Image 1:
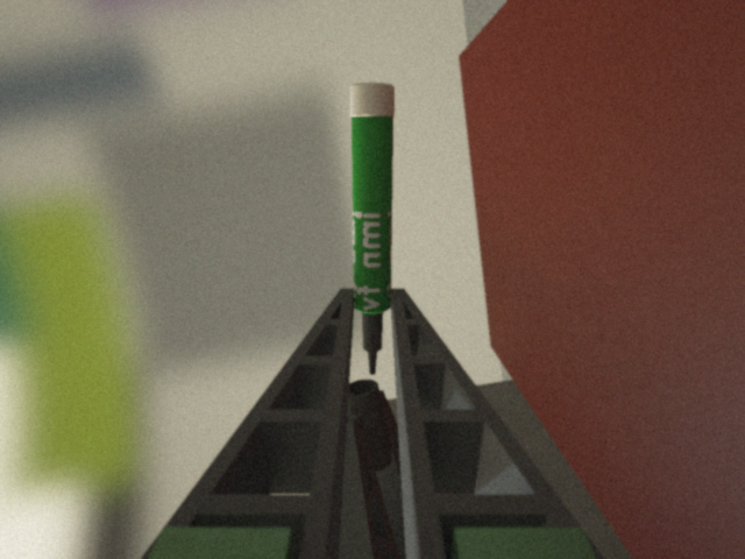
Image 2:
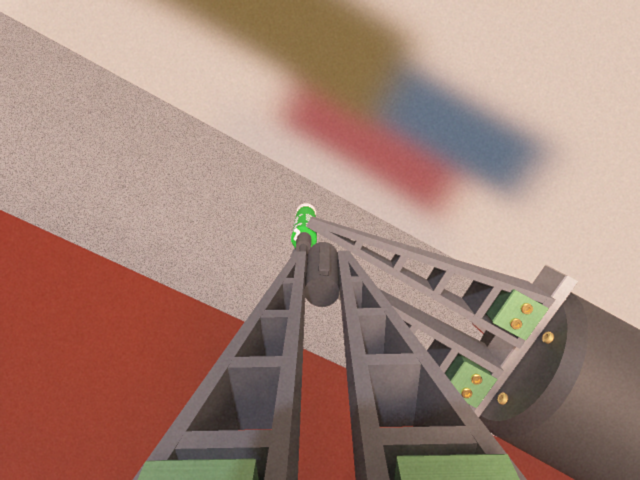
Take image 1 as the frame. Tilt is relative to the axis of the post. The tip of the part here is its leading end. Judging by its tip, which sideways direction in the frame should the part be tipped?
Right
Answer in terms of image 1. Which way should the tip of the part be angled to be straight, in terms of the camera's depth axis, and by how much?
Toward the camera, 2.7°
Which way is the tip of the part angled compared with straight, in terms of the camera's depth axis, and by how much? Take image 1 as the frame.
Away from the camera, 2.7°
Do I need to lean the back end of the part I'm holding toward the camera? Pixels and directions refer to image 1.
No.
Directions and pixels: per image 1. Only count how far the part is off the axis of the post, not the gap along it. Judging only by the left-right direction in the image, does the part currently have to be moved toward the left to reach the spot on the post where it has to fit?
No
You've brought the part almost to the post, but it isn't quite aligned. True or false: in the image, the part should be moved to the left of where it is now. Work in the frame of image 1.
False
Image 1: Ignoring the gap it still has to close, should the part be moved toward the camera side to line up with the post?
No
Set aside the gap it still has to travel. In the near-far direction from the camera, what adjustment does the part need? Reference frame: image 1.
Move it farther from the camera.
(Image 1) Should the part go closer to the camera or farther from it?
Farther
